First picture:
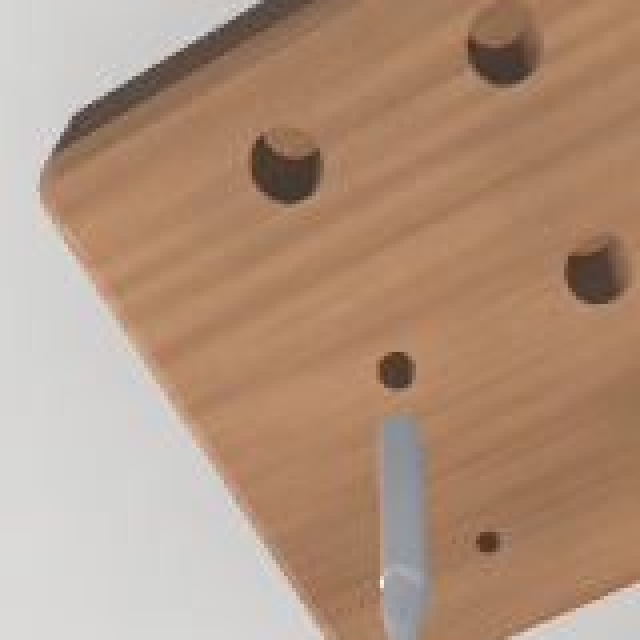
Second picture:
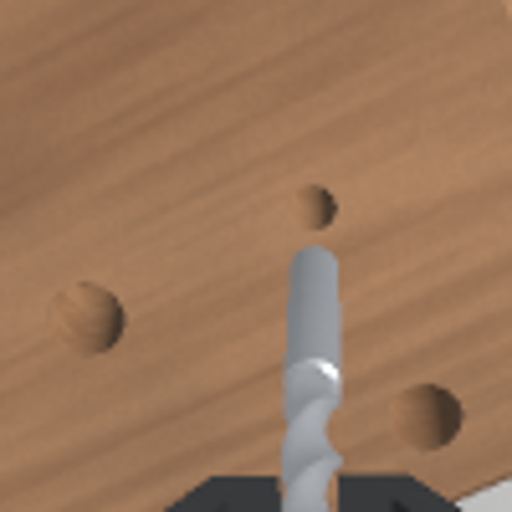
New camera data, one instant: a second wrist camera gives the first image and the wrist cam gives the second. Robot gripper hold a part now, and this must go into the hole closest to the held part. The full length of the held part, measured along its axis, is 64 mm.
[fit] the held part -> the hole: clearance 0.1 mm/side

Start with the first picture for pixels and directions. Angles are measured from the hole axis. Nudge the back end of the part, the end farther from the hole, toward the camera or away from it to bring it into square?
Toward the camera
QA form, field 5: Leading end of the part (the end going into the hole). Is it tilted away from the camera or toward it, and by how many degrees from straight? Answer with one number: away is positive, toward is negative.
-5°
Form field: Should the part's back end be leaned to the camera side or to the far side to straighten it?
The back end should be leaned 5° to the camera side.
